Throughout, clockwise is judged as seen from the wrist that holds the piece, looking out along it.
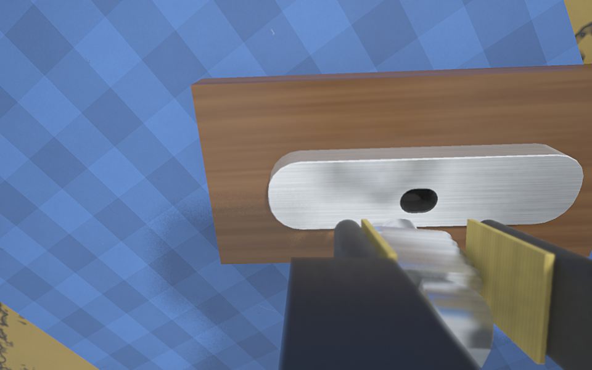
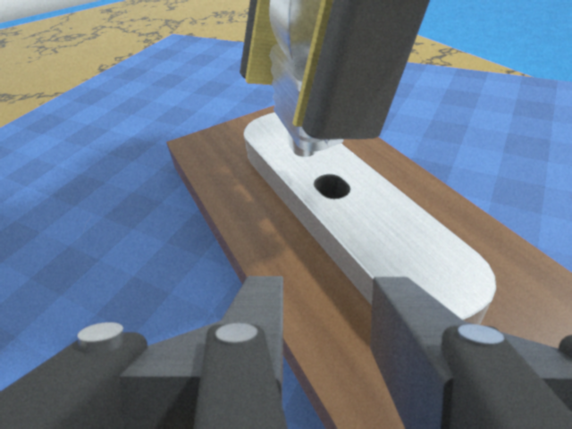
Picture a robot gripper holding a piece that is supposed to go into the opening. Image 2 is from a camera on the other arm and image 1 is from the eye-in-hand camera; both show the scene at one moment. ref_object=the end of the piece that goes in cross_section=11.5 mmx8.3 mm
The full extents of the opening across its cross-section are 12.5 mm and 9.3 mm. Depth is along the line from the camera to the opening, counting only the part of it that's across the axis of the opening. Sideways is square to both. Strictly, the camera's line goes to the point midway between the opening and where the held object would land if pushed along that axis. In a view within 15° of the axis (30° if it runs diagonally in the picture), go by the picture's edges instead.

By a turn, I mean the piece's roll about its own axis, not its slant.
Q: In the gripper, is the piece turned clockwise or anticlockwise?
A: Clockwise

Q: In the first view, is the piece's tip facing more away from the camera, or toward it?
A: Away

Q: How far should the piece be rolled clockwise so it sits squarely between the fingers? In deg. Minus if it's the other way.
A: -7
